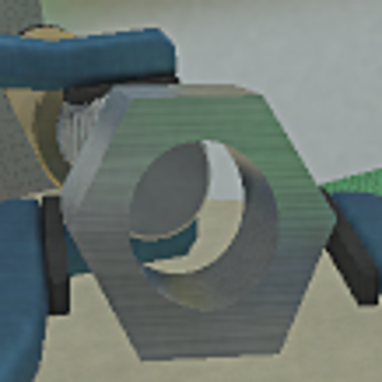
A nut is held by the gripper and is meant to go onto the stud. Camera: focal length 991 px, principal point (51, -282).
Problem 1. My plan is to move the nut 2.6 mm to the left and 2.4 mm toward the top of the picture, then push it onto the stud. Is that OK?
Yes. It's already straight, so go ahead.
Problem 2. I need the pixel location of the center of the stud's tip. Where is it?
(151, 172)
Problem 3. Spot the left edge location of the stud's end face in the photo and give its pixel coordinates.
(93, 173)
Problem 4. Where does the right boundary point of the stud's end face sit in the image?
(208, 171)
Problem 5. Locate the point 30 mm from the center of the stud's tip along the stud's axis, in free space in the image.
(213, 230)
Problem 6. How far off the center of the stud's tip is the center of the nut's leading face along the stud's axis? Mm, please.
Unclear from nearly end-on: roughly 0 to 9 mm. A side view would help.
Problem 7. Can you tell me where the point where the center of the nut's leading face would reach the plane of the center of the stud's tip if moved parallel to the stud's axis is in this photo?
(172, 193)
